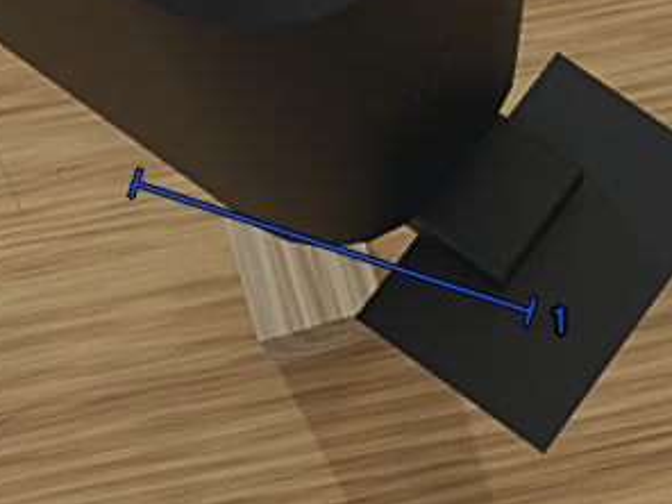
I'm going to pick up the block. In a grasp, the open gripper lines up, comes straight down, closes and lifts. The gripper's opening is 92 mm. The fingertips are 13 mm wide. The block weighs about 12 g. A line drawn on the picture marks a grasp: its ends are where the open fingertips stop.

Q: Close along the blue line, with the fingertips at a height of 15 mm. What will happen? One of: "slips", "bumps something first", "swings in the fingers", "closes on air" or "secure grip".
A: secure grip
